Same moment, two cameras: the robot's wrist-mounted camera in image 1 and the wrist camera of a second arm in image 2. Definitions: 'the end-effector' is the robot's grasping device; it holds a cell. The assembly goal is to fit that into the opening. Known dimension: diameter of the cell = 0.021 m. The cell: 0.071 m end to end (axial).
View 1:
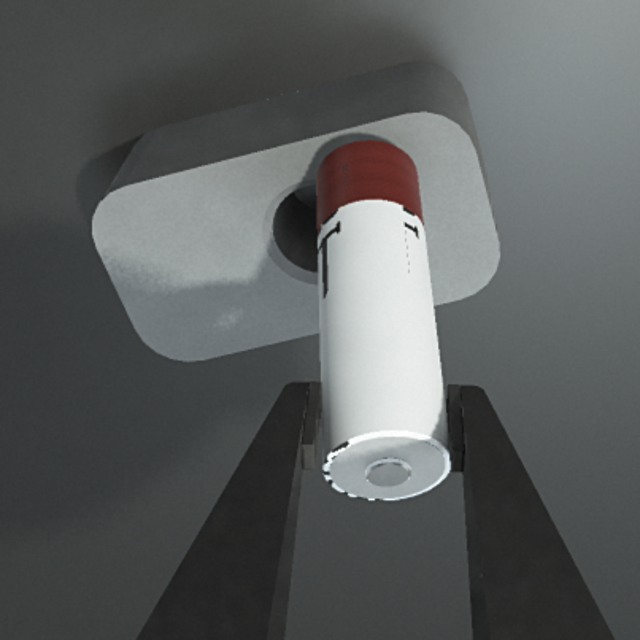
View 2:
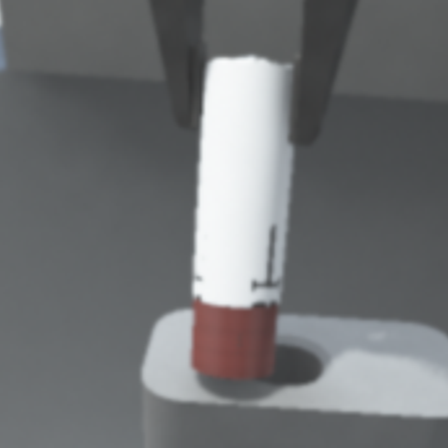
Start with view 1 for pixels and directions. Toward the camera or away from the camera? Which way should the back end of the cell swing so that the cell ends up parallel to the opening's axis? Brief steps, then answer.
Tip at (367, 178)
50 mm back along its center line: (380, 371)
If it were straight, that would be at (357, 298)
The difference has a component of 78.0 px away from the camera
At about 5.01 px/mm, that's 78.0 / 5.01 = 15.6 mm
Its back end leans asin(15.6 / 50) = 18° that way, so its tip points toward the camera
So: toward
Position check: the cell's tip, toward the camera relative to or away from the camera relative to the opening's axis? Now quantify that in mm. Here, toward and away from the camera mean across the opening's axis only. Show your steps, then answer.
View 1: tip at (367, 178), opening at (321, 233)
View 2: tip at (231, 368), opening at (284, 359)
Let g be the gap along the axis, d the offset away from view 1's camera, and s the offset to the right in view 1
s ≈ 8.1 mm
In view 1 it looks -12.8 mm out along the axis: 0.45 g + 0.89 d - 0.04 s = -12.8
In view 2 it looks -3.6 mm out along the axis: 0.84 g + 0.51 d + 0.19 s = -3.6
Solving: g = 3.5 mm, d = -15.8 mm
So: 15.8 mm toward
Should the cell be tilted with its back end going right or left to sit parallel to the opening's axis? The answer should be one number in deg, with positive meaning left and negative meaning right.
7
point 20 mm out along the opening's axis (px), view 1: (314, 278)
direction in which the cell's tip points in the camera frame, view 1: [-0.09, -0.76, 0.65]
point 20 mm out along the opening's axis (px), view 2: (290, 292)
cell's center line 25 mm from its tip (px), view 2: (238, 268)
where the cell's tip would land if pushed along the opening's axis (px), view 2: (231, 379)
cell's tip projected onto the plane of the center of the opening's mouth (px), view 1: (367, 171)
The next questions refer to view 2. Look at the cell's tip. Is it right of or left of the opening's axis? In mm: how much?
13.6 mm left
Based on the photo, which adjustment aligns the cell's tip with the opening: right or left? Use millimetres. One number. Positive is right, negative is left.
13.6
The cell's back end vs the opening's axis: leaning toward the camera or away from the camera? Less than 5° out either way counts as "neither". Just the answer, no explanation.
away
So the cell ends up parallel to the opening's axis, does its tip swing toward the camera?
no
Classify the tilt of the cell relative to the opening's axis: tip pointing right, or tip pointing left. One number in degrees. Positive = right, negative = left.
-1
